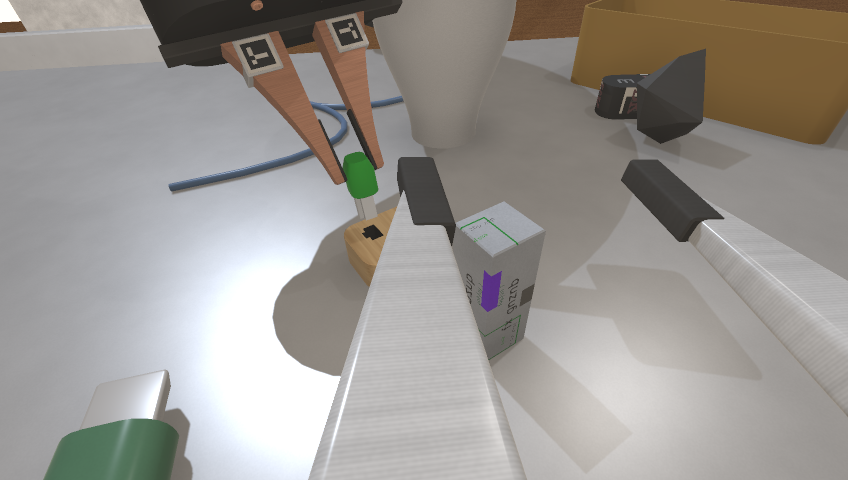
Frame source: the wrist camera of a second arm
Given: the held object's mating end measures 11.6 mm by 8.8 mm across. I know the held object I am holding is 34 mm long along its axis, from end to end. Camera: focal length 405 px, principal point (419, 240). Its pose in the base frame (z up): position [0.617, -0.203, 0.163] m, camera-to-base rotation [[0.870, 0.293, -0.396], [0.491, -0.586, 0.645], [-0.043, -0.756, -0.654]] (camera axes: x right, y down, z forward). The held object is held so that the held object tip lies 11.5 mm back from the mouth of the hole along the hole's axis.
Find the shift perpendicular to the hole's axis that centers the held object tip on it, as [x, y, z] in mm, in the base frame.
[1.9, -1.0, 0.0]
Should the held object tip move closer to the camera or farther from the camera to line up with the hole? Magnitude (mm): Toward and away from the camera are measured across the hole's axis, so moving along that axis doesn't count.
Closer, 2.0 mm
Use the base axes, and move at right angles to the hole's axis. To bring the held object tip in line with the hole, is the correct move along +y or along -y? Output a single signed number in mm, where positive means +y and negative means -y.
-1.0
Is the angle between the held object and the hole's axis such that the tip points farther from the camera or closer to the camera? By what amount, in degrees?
Closer, 5°
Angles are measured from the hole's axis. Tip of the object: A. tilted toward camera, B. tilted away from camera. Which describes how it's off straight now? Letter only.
A
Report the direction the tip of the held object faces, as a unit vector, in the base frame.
[0.11, -0.02, -0.99]
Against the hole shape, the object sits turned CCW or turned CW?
CW
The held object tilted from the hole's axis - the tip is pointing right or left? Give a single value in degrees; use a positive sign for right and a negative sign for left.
4
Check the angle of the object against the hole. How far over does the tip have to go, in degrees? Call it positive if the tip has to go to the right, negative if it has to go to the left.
-4°
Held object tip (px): (368, 213)
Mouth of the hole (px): (373, 232)
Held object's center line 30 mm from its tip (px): (356, 164)
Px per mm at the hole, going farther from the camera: 1.1
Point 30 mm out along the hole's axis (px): (366, 187)
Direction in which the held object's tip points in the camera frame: [0.13, 0.79, 0.60]
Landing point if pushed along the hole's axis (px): (371, 230)
